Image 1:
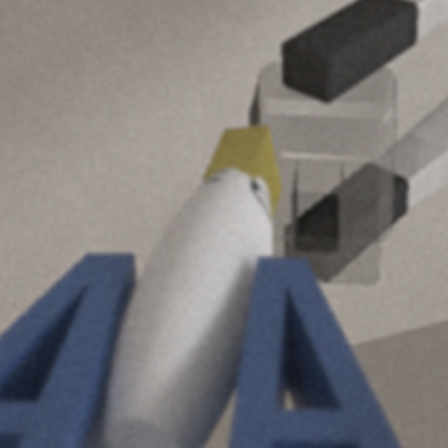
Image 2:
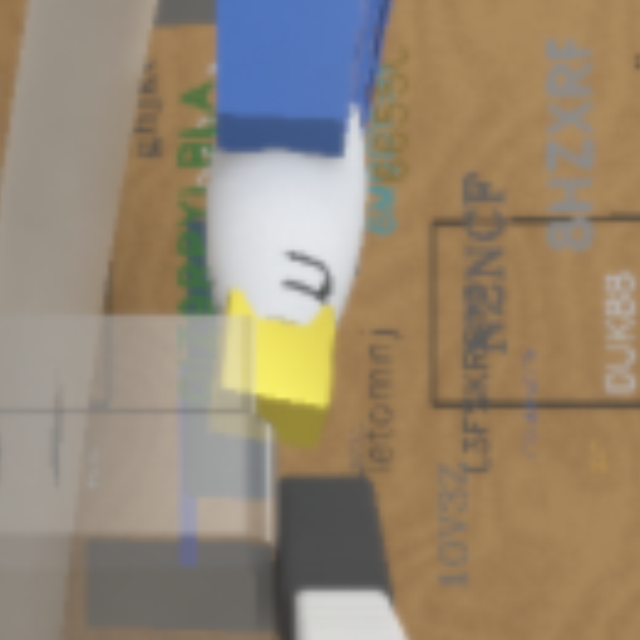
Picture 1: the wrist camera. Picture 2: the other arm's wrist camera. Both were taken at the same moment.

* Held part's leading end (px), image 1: (253, 157)
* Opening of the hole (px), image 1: (315, 222)
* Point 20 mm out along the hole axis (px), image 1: (300, 328)
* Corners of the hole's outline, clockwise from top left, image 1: (291, 190), (339, 193), (338, 253), (291, 250)
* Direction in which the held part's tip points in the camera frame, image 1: [0.13, -0.39, 0.91]
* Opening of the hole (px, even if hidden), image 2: (122, 385)
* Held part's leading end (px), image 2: (268, 419)
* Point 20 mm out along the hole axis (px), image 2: (131, 210)
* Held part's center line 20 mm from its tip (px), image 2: (281, 257)
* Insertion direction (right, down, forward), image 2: [0.00, 0.77, -0.64]
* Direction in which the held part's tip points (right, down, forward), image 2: [-0.07, 0.73, -0.68]
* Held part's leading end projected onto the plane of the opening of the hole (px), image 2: (268, 444)
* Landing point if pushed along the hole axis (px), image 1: (256, 146)
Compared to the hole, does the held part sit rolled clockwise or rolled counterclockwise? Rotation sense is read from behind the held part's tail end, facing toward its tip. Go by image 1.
Counterclockwise
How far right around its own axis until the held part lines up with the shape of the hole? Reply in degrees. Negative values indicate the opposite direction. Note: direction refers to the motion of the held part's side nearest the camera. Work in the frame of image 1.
11
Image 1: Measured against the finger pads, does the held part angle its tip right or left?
Right
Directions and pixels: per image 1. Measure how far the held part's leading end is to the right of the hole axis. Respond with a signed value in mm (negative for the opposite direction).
-9.5
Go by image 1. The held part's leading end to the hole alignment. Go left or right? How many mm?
9.5 mm right
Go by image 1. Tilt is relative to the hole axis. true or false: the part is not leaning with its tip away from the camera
false
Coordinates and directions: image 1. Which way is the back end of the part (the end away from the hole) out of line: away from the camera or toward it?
Toward it
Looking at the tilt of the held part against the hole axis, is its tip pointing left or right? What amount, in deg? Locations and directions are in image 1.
3 degrees right
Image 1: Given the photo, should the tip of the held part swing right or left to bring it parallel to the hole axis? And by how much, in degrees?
3 degrees left
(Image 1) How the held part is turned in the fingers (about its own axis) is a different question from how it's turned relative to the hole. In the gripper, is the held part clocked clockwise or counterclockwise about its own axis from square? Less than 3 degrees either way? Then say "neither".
Counterclockwise
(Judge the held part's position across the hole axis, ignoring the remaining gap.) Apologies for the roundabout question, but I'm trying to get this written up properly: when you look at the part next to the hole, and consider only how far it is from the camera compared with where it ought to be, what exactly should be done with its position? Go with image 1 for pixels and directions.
Move it farther from the camera
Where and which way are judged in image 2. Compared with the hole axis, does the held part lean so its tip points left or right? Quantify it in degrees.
4 degrees left
